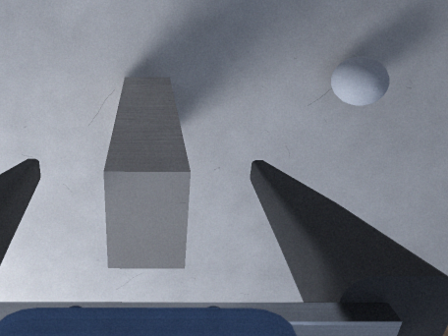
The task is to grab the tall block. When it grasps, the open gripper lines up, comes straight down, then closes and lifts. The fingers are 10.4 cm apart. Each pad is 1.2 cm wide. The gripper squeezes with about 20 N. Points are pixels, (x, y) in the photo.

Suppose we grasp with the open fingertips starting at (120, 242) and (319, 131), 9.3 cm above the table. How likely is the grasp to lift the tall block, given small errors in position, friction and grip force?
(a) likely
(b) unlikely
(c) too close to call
b
